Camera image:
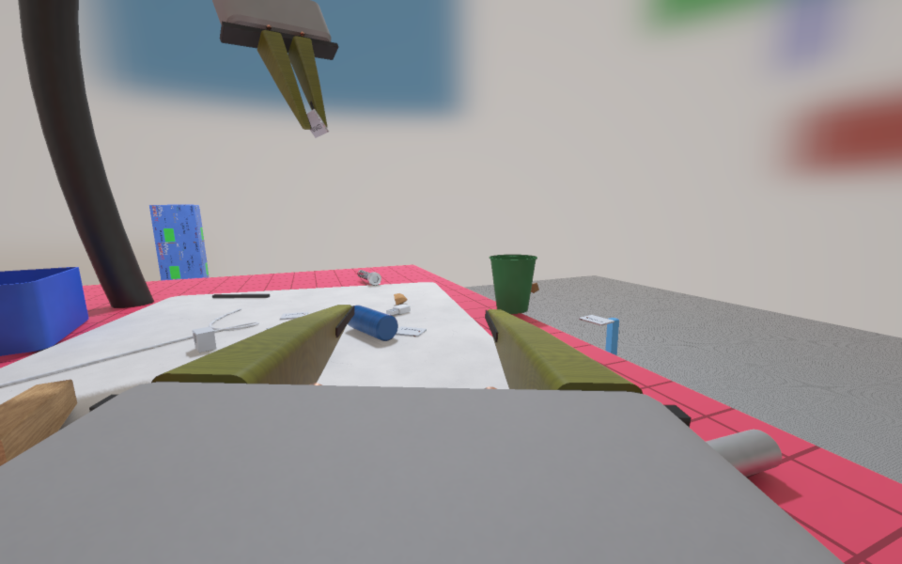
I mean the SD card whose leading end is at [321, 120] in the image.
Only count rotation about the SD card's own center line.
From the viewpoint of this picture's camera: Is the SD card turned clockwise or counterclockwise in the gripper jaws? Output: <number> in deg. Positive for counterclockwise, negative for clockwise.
28
